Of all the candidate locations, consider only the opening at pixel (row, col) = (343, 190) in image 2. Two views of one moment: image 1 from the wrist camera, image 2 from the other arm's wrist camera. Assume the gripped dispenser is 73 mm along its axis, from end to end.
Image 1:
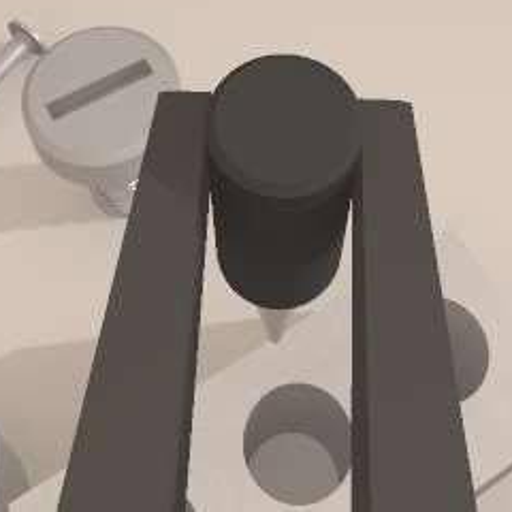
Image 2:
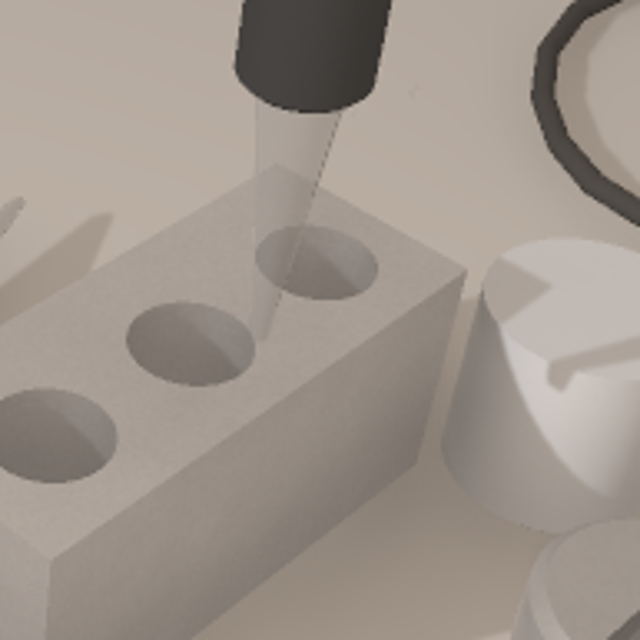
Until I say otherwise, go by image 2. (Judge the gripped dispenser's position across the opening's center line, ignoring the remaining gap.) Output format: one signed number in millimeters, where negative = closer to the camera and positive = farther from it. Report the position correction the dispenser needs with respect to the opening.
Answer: 10
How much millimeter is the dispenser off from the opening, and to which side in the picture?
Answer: 9 mm to the right
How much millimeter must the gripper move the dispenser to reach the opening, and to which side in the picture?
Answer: 9 mm to the left
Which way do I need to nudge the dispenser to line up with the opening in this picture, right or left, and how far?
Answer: Left, 9 mm
